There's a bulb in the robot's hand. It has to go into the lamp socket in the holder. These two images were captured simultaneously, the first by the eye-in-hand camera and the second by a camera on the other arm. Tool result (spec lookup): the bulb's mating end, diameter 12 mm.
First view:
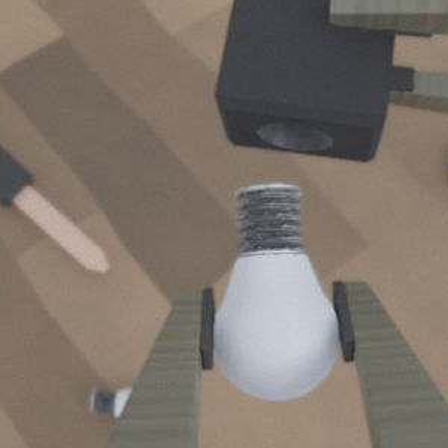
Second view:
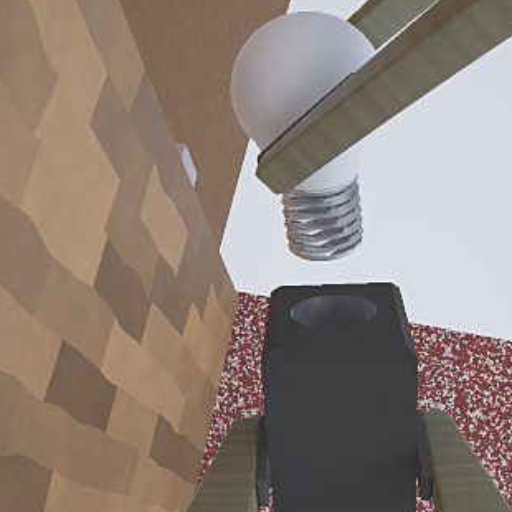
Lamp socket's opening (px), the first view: (295,137)
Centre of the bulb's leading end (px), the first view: (268,189)
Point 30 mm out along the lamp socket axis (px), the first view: (270,306)
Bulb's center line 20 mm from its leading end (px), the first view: (274,305)
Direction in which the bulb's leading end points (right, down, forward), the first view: [-0.06, -0.99, 0.16]
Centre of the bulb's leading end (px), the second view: (326,243)
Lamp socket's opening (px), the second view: (333,310)
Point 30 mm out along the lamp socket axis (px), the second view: (327,117)
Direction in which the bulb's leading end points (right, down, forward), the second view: [0.08, 0.80, 0.60]
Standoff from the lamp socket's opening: 10 mm
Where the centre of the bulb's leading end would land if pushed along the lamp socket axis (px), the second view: (328,302)
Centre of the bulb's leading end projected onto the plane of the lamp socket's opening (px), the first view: (276,136)

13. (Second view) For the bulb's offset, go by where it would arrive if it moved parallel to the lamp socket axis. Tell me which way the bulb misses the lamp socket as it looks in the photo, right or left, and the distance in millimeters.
Left, 1 millimeter

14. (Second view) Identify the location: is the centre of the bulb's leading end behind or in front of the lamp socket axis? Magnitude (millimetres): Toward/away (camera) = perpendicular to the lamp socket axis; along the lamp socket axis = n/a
3 mm behind

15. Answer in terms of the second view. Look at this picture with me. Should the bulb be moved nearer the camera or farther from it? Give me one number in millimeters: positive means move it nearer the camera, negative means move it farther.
+3 mm

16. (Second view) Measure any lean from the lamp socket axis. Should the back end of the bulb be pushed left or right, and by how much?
Right, 4°

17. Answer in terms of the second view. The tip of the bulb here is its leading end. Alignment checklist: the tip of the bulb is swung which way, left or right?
right

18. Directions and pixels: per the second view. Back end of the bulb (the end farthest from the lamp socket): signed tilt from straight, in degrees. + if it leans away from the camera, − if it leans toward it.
-11°

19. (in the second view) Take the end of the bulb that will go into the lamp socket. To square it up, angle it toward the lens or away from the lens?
Toward the lens

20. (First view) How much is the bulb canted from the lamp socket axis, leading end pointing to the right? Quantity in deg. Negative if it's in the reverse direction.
-12

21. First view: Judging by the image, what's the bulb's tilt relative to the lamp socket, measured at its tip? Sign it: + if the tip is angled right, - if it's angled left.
-12°
